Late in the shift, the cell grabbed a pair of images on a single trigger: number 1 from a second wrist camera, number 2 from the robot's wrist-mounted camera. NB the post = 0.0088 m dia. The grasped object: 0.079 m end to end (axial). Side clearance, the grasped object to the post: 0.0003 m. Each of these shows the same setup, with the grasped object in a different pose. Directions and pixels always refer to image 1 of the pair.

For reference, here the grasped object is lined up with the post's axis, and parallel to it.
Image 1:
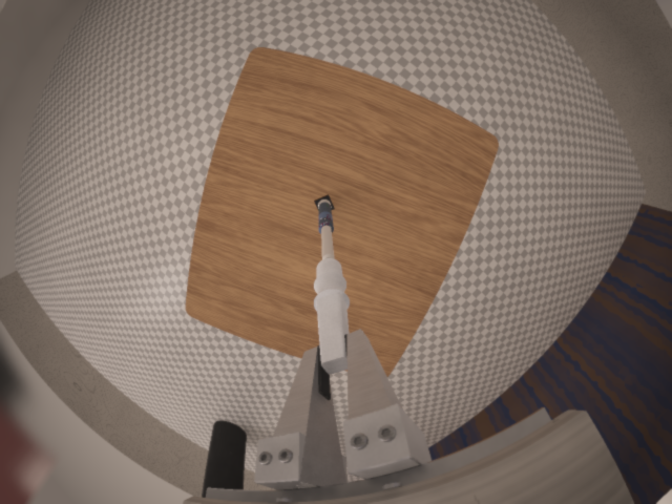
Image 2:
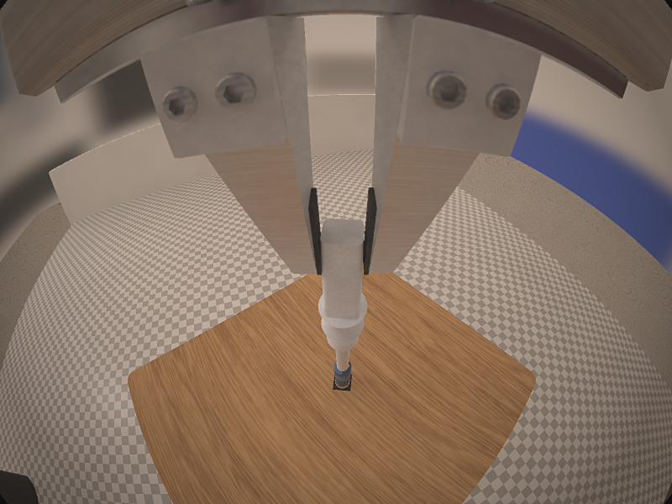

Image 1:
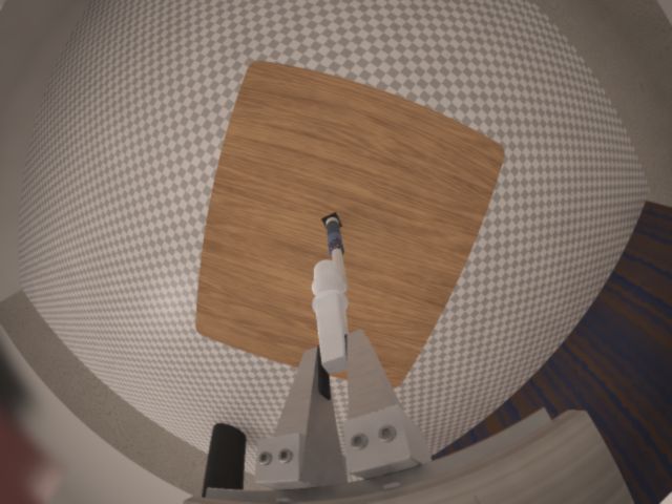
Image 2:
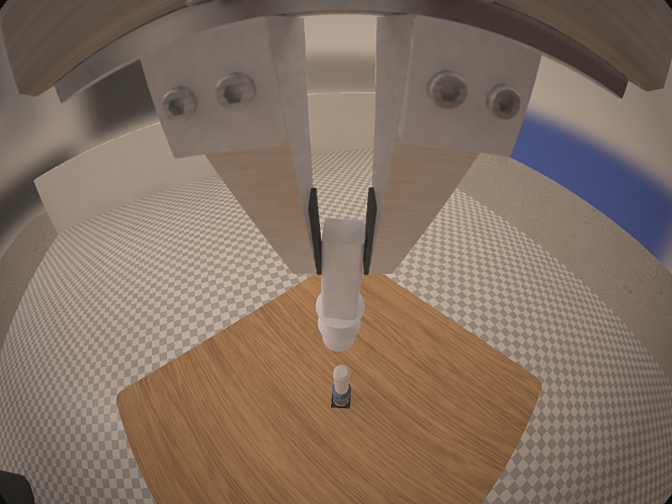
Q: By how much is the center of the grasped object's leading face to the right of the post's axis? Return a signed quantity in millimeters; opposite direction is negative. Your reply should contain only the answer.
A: -9
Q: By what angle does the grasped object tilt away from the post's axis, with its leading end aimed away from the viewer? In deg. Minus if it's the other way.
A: 1
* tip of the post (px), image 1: (342, 289)
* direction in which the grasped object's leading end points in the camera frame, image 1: [-0.09, -0.45, 0.89]

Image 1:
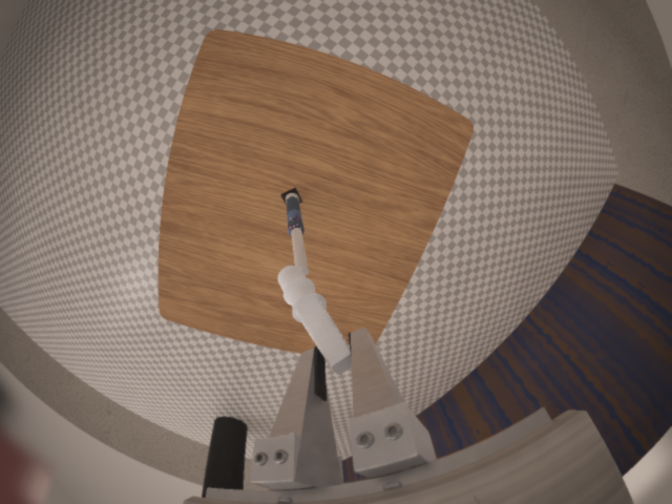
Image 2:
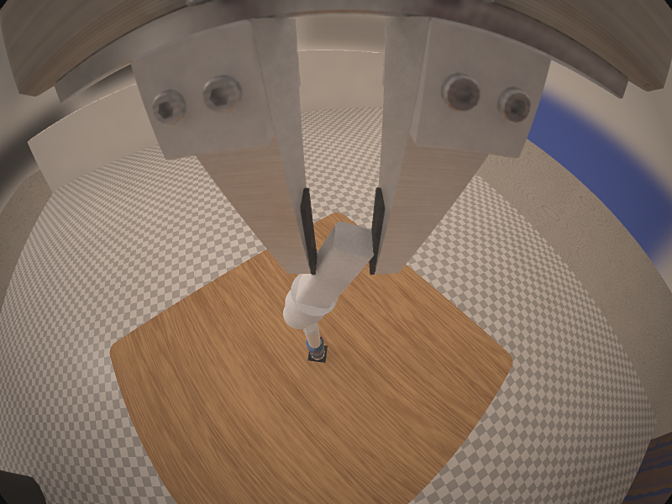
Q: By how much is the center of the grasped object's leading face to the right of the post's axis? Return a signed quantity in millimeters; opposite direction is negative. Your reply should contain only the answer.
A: -8
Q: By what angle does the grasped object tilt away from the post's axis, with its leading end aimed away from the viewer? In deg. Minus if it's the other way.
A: 8
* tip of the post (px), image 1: (302, 273)
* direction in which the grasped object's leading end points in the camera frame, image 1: [-0.43, -0.40, 0.81]
